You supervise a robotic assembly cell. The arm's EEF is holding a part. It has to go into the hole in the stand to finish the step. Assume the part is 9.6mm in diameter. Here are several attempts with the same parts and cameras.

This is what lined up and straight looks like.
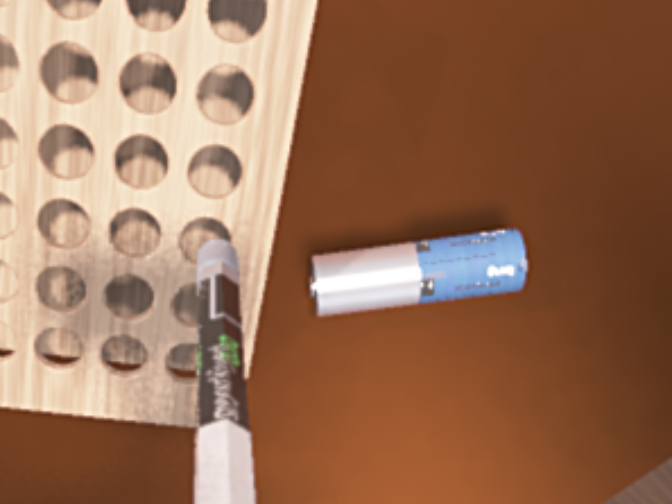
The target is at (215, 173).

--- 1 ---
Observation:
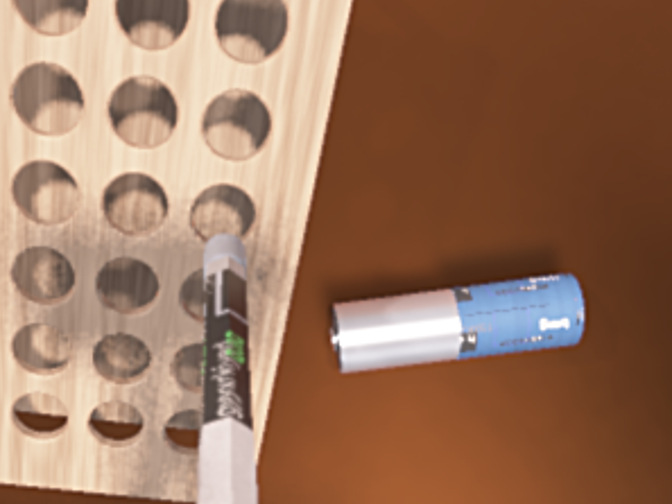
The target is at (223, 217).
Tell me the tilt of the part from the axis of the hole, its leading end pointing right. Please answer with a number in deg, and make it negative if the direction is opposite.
1
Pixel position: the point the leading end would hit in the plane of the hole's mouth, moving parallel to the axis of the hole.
(224, 232)
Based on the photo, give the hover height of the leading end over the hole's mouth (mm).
11.7 mm

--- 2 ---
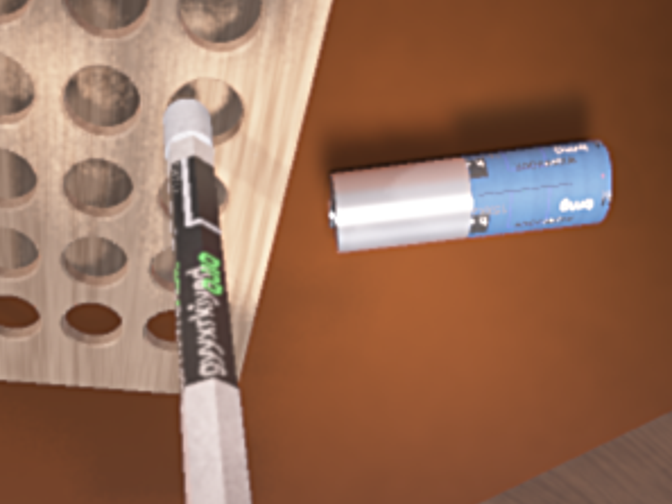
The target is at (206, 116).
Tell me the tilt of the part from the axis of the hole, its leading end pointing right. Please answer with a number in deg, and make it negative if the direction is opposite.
-3
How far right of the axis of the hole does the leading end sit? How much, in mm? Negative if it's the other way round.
-4.1
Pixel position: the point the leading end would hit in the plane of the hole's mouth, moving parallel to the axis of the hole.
(186, 116)
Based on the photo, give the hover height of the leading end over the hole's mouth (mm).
0.3 mm

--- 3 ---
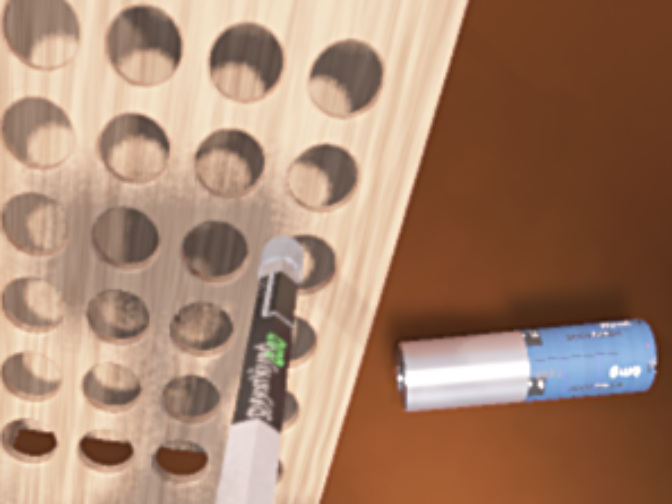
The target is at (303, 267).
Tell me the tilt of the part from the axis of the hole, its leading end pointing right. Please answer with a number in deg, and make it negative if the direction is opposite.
6
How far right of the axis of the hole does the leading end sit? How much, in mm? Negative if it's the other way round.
-4.4
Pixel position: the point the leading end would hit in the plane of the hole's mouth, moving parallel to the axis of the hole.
(282, 247)
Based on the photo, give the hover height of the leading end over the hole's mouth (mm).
3.9 mm

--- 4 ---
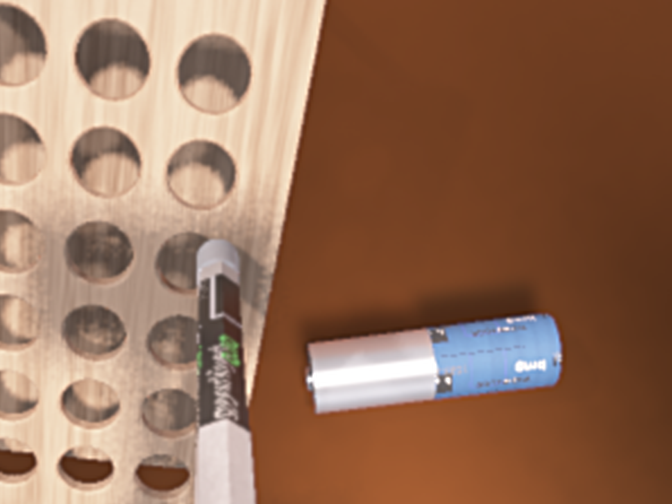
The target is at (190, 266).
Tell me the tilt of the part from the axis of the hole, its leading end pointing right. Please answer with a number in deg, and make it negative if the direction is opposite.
0
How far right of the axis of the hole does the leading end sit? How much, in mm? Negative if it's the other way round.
6.5
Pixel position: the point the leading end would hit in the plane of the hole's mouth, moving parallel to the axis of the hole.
(217, 254)
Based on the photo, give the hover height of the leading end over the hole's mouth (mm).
1.4 mm

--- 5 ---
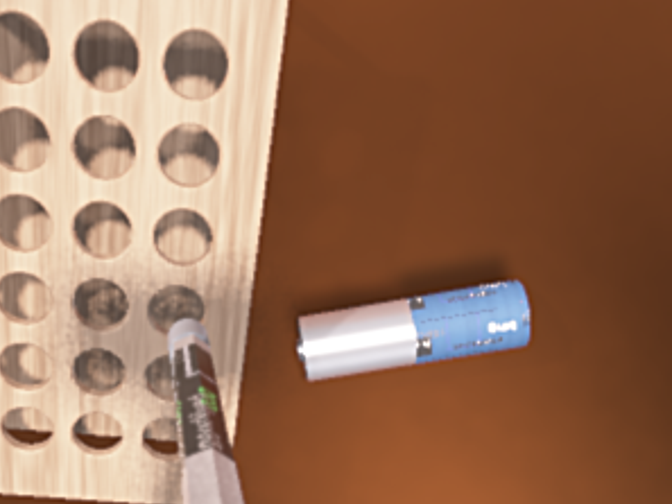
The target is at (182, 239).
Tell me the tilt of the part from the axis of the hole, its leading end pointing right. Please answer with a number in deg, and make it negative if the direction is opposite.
-3
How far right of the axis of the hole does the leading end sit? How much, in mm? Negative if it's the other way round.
2.6
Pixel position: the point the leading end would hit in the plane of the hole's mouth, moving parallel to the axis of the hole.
(189, 287)
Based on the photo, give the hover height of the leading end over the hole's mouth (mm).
30.5 mm

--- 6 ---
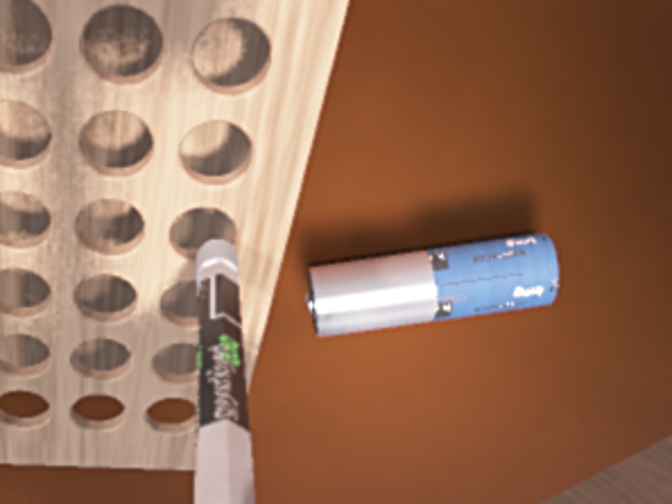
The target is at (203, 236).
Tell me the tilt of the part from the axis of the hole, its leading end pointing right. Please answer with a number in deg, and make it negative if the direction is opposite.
2
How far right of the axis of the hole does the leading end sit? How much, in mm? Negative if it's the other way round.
2.9
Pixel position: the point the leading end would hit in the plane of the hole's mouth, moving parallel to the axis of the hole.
(216, 246)
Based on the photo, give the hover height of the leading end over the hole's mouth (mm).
3.8 mm

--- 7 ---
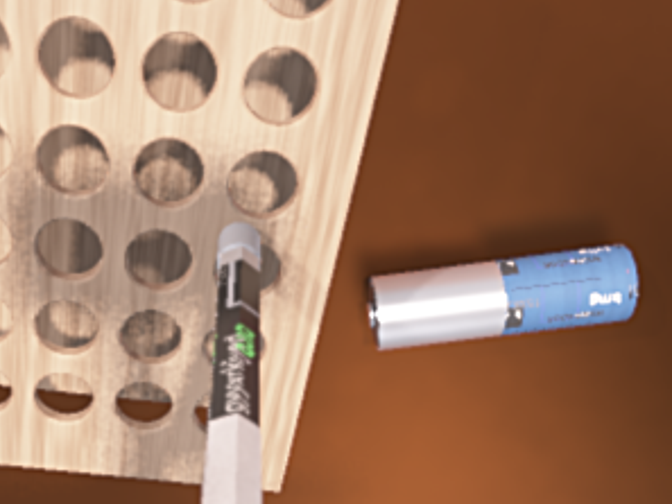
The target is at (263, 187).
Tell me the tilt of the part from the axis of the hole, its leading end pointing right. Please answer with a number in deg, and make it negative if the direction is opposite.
3
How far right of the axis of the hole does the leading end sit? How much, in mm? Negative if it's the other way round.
-6.7
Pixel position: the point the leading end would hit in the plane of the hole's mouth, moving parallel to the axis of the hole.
(239, 235)
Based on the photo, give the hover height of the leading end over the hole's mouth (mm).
2.4 mm
